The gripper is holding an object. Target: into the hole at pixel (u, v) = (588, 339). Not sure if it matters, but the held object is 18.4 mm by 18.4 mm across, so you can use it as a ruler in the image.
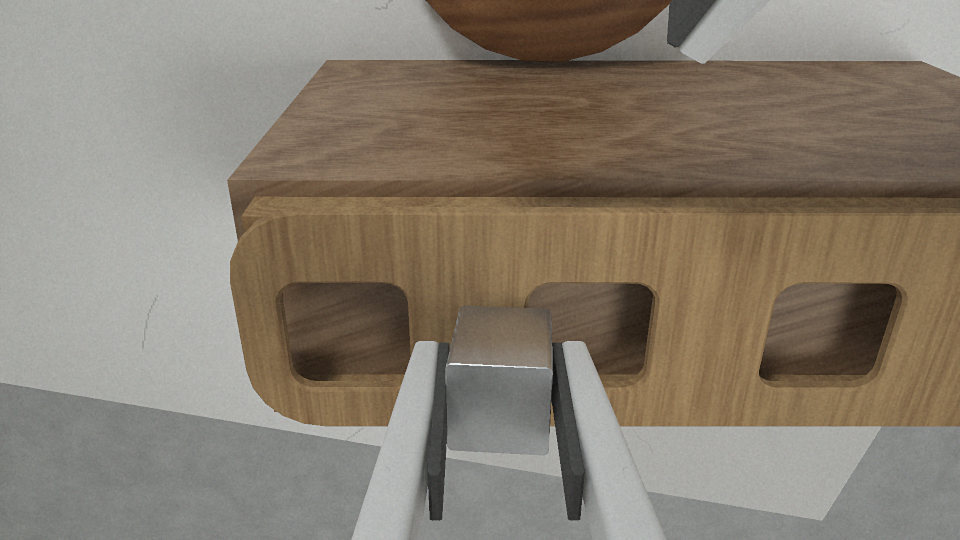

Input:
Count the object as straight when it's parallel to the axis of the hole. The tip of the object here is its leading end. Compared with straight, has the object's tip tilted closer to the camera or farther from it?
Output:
Farther from the camera.
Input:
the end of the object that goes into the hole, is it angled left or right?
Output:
right
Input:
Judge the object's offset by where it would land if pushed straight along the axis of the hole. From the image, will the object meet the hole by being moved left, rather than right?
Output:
No
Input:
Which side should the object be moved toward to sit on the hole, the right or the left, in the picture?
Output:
right
